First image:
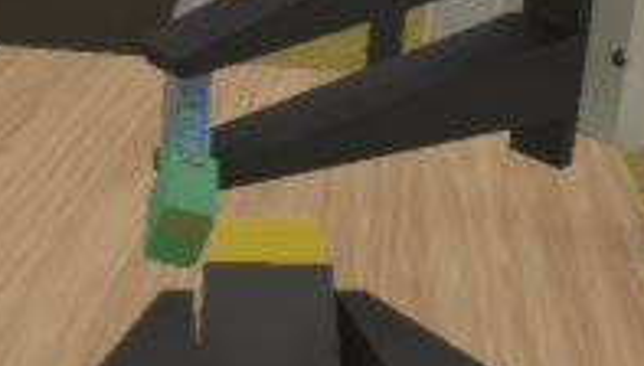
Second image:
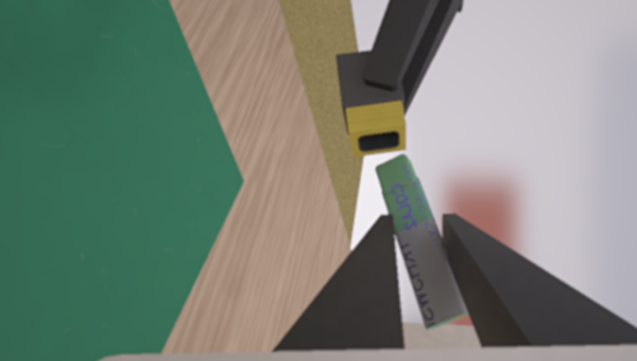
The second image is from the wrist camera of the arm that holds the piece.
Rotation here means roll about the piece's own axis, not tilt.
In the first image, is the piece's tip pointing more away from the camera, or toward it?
Toward
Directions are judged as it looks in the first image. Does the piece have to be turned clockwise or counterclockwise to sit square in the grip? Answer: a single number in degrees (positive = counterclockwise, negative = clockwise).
21
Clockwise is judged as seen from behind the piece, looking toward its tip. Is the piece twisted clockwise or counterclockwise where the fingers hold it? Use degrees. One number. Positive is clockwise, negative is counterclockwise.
-21
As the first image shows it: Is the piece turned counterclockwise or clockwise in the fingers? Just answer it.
Clockwise
